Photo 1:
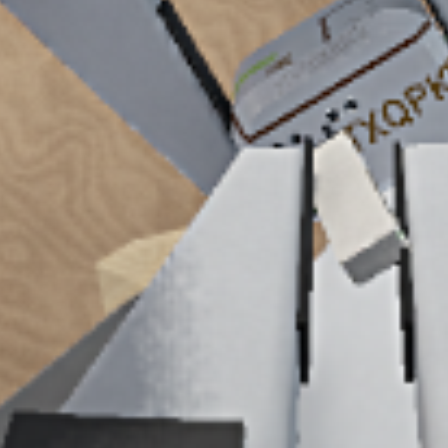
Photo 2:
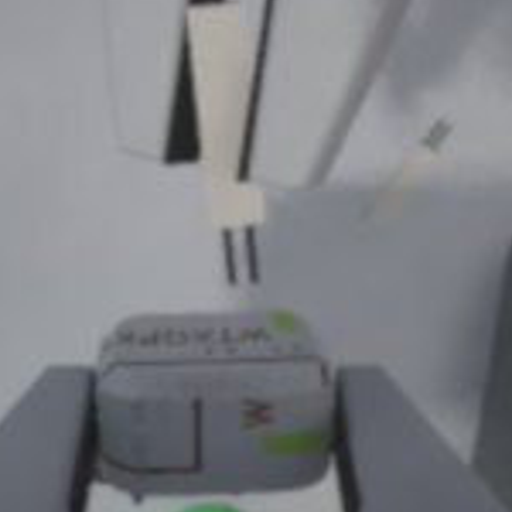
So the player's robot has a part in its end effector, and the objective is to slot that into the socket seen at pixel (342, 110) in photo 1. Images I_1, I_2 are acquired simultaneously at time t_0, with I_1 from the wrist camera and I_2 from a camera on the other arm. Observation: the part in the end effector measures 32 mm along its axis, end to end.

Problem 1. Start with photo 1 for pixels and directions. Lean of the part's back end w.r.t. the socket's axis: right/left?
Right
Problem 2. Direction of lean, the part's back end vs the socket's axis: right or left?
Right
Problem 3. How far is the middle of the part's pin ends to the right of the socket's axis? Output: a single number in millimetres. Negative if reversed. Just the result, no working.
-3.5
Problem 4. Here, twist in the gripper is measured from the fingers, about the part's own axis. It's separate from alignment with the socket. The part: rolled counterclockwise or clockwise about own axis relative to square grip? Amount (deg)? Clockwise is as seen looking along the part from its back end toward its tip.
Unclear from this view: somewhere between 1.0° counterclockwise and 39.0° counterclockwise. I'd look again from closer, or from another side.
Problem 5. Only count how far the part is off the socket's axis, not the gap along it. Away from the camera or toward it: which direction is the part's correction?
Away from the camera.
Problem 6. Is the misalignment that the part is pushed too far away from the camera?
No
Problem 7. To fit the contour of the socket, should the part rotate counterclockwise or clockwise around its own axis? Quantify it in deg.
Unclear from this view: probably between 11.0° clockwise and 28.0° counterclockwise. I'd look again from closer, or from another side.
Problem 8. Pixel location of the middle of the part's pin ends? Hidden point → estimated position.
(317, 133)
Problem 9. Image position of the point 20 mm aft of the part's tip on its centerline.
(351, 204)
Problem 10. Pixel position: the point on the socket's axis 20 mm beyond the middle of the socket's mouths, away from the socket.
(358, 177)
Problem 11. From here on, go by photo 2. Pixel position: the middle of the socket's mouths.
(219, 349)
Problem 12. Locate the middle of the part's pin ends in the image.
(243, 282)
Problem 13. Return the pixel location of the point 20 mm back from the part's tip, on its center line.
(225, 111)
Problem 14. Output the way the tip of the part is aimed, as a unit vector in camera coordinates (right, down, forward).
[0.10, 0.98, 0.19]
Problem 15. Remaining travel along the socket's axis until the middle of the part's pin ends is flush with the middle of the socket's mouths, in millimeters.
10.0 mm
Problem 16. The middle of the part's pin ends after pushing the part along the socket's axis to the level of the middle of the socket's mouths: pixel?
(243, 360)
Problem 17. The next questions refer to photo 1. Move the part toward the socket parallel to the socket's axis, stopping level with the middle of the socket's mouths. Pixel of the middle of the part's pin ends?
(312, 103)
